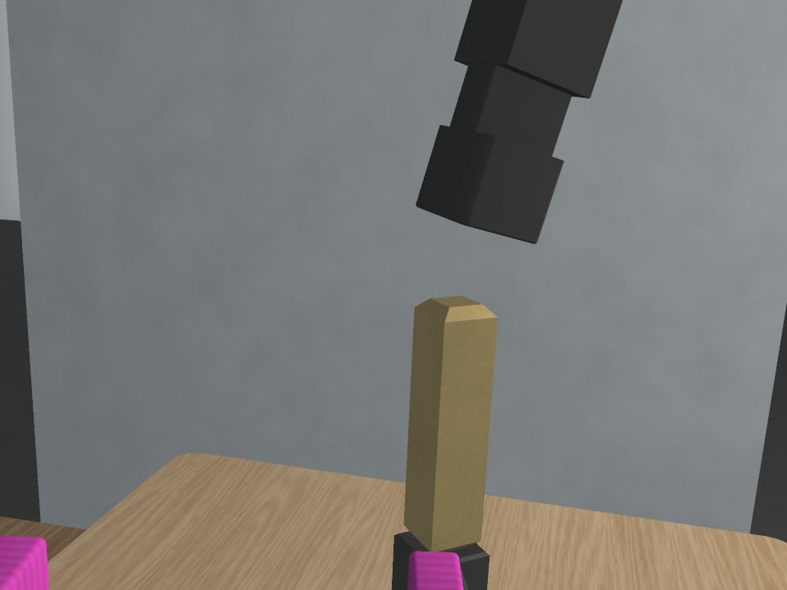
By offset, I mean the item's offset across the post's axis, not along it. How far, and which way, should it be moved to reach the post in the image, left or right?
2.4 mm left
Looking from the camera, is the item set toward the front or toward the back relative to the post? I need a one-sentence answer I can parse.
It is set toward the back.
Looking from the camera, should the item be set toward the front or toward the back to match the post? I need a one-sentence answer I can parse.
It should be set toward the front.
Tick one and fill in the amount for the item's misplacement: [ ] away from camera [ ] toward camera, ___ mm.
Away from camera, 1.6 mm
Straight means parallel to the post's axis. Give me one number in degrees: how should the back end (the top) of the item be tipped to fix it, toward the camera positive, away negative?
+5°
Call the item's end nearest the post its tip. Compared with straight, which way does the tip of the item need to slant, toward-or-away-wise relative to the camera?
Away from the camera
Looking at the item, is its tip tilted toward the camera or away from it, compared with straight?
toward
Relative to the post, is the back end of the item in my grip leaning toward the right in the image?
Yes
